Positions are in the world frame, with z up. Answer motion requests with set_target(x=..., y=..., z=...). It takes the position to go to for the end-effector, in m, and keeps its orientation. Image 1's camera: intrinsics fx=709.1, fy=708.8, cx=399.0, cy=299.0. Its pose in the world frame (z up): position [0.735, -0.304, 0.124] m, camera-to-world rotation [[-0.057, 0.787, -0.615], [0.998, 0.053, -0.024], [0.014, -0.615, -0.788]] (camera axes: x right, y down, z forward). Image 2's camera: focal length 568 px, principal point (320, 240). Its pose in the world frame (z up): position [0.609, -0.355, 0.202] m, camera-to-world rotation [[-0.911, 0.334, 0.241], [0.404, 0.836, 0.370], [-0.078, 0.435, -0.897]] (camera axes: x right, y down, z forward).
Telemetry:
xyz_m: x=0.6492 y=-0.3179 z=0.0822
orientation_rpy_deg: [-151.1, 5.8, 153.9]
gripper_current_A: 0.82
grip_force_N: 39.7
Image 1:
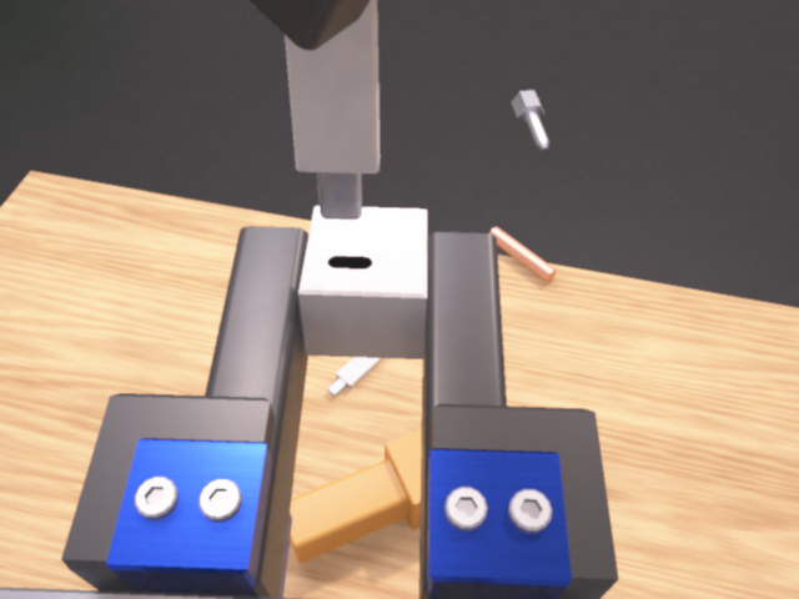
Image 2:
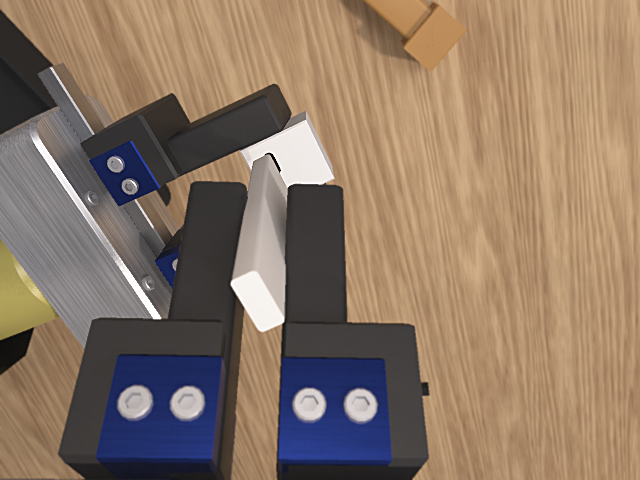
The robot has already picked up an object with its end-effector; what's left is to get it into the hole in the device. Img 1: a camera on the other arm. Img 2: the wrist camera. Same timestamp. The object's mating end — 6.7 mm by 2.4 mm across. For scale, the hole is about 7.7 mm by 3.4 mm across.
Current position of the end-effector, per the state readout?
x=0.6492 y=-0.3179 z=0.0822
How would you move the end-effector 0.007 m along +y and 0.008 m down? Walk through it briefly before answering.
Now at x=0.6492 y=-0.3179 z=0.0822
Move by x=0.0000 y=0.0070 z=-0.0080
x: 0.6492 + 0.0000 = 0.6492
y: -0.3179 + 0.0070 = -0.3109
z: 0.0822 - 0.0080 = 0.0742
Answer: set_target(x=0.6492, y=-0.3109, z=0.0742)
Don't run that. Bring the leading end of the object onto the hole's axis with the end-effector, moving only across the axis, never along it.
set_target(x=0.6501, y=-0.3167, z=0.0823)
